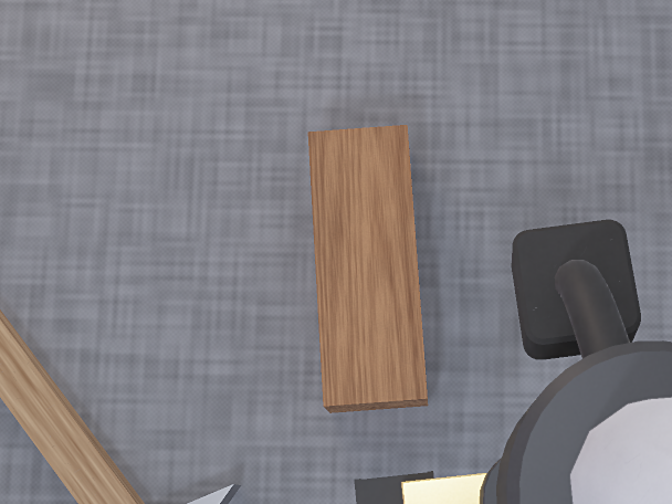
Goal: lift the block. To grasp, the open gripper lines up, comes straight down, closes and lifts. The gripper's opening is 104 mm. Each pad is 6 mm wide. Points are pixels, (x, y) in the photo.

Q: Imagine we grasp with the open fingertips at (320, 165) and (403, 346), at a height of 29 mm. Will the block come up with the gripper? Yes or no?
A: No
